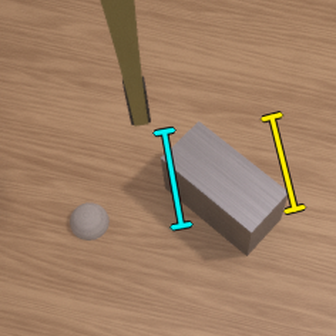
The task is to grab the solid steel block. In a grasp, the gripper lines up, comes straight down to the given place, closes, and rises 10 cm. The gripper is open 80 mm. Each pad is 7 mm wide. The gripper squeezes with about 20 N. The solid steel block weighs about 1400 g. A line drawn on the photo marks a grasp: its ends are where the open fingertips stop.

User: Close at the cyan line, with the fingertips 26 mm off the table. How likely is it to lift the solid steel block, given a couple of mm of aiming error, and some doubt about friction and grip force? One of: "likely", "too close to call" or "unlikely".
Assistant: unlikely
